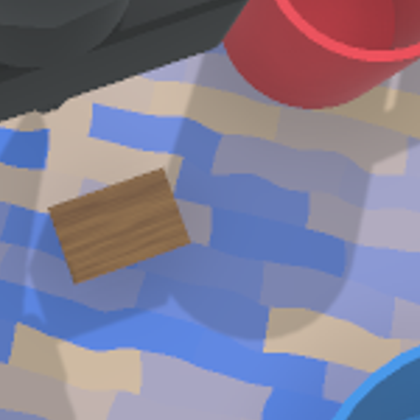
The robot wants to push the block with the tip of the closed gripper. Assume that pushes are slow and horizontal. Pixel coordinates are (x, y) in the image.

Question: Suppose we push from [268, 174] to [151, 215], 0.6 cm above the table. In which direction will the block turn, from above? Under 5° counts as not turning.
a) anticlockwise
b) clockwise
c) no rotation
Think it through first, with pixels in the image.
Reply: In the image, it goes mostly left.
The center of mass is at [117, 227].
The push's line passes through the center of mass.
Pushing left, through the center of mass, slides it with almost no turn.
Answer: c
